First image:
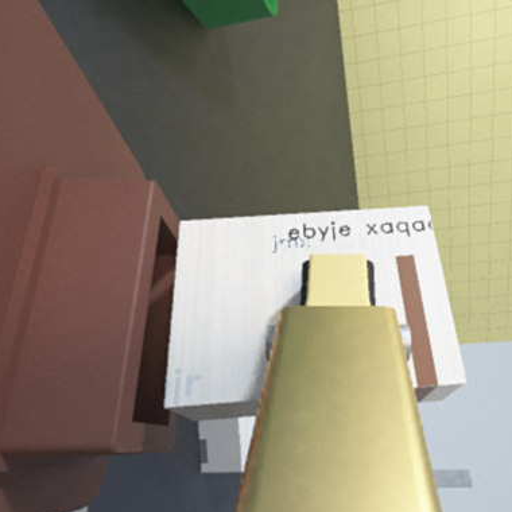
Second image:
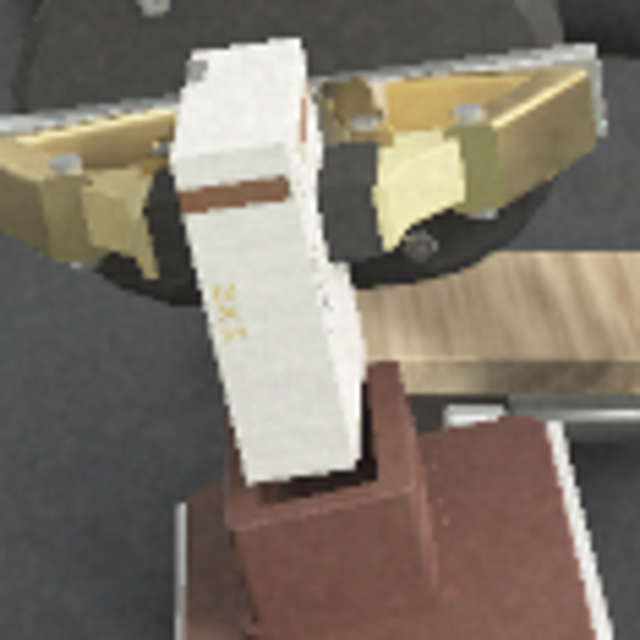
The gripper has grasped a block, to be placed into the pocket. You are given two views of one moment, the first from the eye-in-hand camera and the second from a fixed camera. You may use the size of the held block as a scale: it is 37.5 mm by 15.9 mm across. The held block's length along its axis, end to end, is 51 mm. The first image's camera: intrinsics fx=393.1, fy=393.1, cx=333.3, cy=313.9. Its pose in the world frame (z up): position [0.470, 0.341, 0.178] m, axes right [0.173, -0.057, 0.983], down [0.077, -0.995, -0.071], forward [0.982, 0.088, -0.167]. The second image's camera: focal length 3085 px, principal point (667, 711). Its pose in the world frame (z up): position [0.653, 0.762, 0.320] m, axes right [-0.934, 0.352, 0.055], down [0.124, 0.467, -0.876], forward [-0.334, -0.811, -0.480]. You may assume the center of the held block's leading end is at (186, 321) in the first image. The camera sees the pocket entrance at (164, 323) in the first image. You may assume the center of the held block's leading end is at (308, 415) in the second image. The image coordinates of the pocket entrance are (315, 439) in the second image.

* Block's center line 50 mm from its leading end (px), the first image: (429, 303)
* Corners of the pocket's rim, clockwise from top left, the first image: (160, 214), (187, 255), (168, 426), (131, 421)
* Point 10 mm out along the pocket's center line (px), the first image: (214, 323)
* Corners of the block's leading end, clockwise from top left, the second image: (263, 364), (364, 350), (356, 468), (247, 484)
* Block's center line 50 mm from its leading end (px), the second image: (238, 103)
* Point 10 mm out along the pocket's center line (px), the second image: (299, 379)
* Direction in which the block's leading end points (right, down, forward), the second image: [0.13, 0.82, 0.55]
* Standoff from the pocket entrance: 4.3 mm
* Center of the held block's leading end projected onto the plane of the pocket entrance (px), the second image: (315, 440)
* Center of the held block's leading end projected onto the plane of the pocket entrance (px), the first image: (165, 321)

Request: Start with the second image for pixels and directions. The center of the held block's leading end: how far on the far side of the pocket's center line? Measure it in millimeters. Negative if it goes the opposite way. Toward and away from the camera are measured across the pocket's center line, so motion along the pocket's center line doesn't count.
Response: -0.5

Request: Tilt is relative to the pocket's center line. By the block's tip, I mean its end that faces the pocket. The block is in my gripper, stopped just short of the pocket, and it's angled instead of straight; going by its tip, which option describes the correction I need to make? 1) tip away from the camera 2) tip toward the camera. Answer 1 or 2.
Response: 2

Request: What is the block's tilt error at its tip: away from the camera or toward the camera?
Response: The tip is off by 4° away from the camera.

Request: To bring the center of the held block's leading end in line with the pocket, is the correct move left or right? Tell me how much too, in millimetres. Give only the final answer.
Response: Right, 0.1 mm

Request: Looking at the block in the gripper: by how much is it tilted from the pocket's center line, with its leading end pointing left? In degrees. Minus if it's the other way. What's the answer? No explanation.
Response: 2

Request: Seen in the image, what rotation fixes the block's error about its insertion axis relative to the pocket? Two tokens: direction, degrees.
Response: anticlockwise 5
